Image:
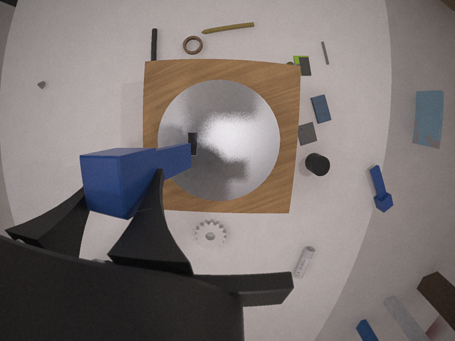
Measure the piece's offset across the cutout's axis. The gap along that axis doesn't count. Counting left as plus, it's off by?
1 mm
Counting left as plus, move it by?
-1 mm
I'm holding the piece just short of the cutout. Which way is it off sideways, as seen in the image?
Left.
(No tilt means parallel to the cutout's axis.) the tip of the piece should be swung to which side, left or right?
left
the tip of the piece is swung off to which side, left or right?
right
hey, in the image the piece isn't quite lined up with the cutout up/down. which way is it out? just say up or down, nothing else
down
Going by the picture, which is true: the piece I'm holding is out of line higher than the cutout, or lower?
lower
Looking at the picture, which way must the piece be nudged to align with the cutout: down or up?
Up
